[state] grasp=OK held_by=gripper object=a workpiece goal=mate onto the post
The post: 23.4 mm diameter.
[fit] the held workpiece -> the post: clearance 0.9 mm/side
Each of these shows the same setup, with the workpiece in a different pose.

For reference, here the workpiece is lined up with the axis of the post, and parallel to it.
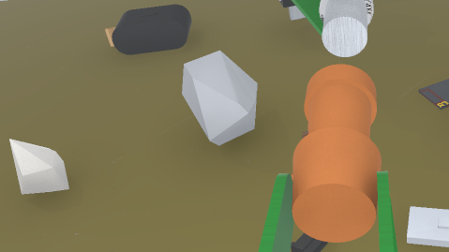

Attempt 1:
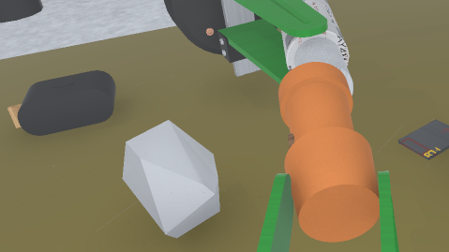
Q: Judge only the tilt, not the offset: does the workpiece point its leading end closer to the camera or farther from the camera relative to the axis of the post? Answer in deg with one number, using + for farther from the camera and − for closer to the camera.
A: -7
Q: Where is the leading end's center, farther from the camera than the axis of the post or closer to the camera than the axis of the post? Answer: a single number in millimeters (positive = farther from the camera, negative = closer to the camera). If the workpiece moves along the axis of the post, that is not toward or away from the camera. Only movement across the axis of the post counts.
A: -2.0
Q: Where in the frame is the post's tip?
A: (326, 89)
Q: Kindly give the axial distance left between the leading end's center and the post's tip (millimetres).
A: 2.0 mm

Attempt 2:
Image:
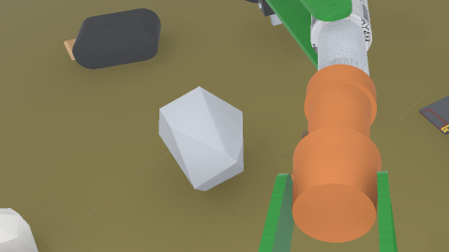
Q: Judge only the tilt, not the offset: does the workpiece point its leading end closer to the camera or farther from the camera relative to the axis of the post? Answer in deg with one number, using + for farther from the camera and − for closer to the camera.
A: 6
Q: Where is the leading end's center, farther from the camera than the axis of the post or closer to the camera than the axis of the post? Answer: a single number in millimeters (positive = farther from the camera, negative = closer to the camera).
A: -1.9
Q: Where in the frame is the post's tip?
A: (343, 78)
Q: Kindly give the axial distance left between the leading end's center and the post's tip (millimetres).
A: 12.7 mm

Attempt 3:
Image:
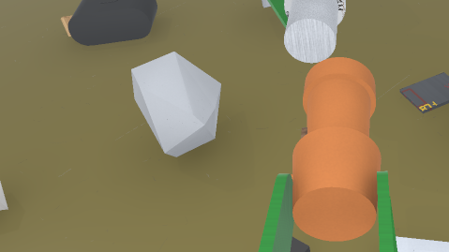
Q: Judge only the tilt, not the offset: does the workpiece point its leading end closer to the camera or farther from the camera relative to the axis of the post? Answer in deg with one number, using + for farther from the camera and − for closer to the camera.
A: 0
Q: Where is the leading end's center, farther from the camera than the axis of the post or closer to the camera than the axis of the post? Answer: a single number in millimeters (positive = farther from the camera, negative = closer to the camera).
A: 7.3
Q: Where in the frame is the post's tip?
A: (309, 41)
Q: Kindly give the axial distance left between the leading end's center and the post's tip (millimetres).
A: 21.1 mm

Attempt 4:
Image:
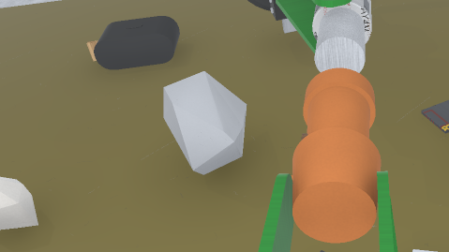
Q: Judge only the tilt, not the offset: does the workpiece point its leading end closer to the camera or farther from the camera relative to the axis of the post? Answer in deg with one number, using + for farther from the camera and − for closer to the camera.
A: 2
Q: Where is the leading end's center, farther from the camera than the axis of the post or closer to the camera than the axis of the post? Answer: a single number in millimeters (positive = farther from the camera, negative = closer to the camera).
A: 5.5
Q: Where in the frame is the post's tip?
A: (339, 59)
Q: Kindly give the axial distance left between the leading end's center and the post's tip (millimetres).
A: 23.5 mm

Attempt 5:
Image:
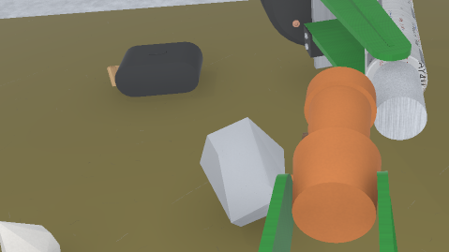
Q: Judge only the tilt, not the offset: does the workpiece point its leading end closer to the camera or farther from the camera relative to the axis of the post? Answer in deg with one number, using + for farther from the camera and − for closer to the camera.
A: 0
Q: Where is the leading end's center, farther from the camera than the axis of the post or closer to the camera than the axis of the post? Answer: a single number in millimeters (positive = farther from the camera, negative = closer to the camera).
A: -12.7
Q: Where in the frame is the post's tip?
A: (400, 118)
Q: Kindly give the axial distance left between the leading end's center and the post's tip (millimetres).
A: 0.3 mm
